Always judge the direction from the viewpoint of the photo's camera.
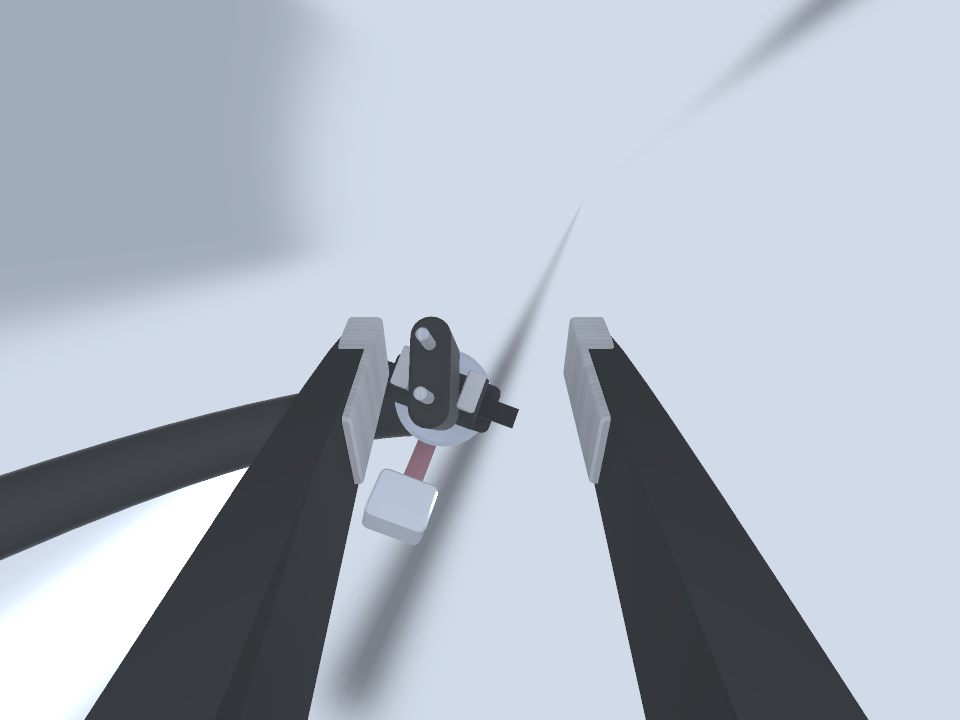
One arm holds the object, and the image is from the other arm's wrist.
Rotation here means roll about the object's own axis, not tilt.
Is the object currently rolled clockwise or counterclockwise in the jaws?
Counterclockwise

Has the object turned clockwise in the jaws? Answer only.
No

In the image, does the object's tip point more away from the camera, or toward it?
Toward
